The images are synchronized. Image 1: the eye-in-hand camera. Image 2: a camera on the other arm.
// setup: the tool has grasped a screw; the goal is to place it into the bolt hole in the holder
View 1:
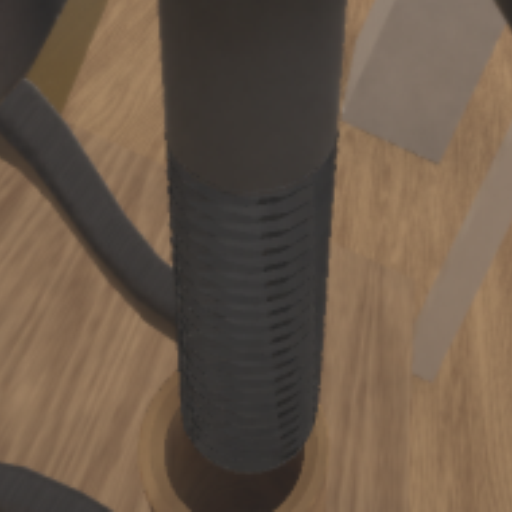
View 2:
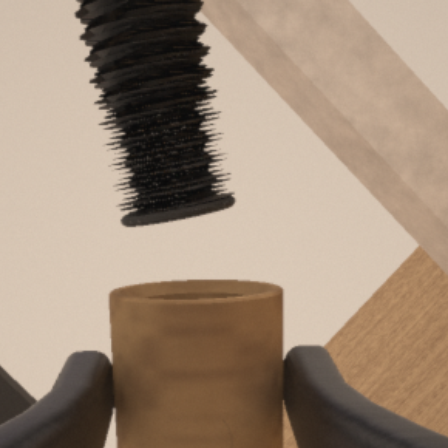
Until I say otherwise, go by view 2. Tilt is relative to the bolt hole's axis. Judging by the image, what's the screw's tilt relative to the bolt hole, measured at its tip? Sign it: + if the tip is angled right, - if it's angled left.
9°

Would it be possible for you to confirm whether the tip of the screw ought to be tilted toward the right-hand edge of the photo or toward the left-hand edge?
It ought to be tilted toward the left-hand edge.

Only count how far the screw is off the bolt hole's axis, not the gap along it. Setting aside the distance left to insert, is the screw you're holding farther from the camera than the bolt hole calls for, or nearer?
Farther

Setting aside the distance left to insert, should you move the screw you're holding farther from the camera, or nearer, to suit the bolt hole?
Nearer

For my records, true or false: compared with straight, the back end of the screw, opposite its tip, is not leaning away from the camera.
True

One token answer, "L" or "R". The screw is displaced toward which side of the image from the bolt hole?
L
